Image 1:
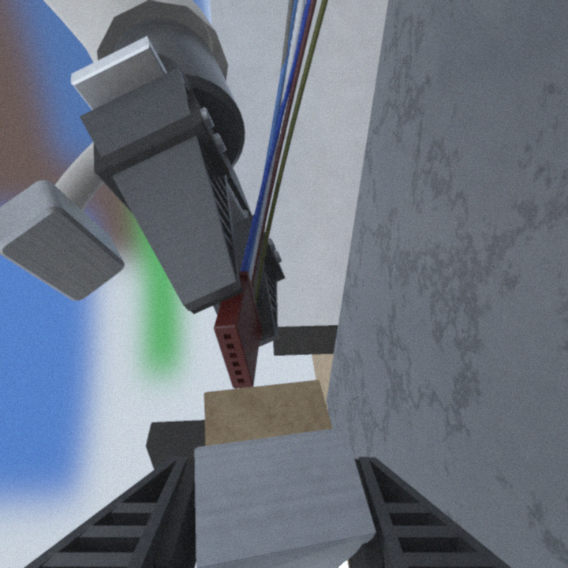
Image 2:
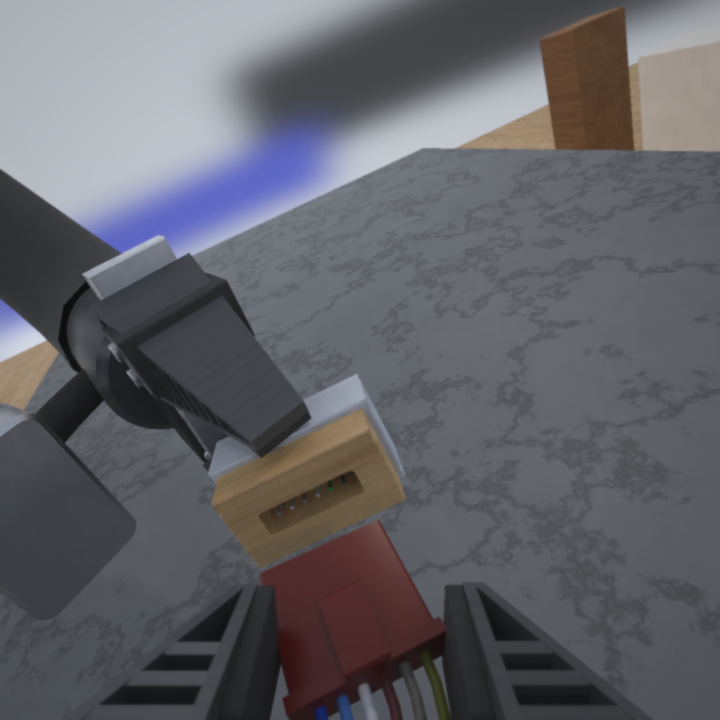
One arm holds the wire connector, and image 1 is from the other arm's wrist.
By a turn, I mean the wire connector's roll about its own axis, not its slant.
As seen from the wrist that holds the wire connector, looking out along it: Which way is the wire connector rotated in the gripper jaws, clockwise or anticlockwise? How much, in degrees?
anticlockwise, 8.8 degrees
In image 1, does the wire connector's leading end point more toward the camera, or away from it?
toward
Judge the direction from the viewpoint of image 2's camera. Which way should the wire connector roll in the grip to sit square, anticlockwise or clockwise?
clockwise
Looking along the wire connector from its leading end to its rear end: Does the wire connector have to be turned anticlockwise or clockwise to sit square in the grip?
anticlockwise
